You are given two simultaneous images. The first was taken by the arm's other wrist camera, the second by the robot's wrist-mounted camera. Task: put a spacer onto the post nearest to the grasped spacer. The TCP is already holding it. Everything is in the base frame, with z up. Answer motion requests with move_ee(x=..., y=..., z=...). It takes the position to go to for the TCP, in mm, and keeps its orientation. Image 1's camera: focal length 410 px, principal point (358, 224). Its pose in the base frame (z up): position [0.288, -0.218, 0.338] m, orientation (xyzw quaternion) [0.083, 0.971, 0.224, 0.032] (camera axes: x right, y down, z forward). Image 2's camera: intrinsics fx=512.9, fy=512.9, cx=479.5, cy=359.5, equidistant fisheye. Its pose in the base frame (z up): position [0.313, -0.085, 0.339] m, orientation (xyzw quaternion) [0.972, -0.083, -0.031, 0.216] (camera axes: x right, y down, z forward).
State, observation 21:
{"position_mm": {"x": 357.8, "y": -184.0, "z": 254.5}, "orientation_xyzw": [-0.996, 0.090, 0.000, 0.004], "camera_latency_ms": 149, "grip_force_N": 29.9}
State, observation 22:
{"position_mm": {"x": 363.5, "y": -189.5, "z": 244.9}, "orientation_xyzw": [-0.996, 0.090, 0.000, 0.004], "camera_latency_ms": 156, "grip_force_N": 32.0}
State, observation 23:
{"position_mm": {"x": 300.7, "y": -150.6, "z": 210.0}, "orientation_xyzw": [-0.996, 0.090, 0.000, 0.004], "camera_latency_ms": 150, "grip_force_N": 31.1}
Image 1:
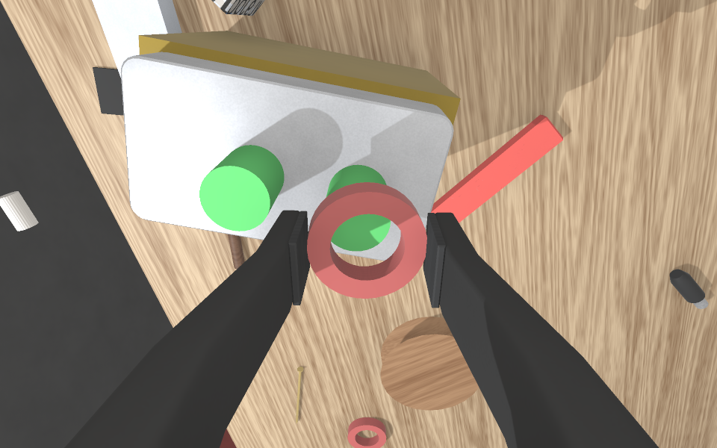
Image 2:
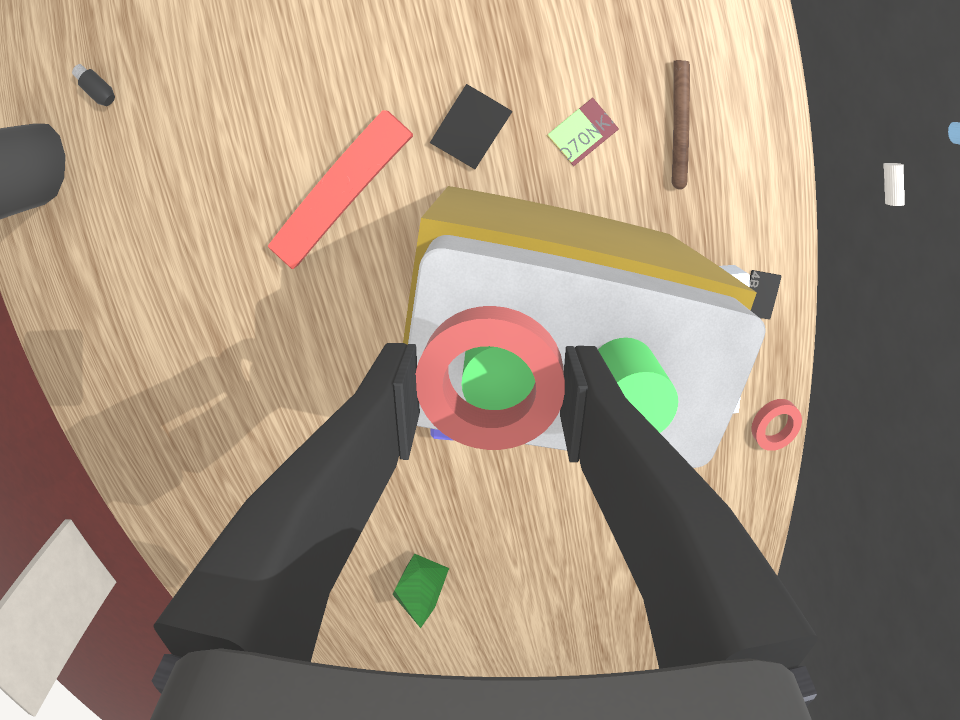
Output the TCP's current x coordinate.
300.7 mm
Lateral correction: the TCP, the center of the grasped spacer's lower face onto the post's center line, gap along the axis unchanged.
move_ee(x=303.3, y=-156.1, z=210.0)
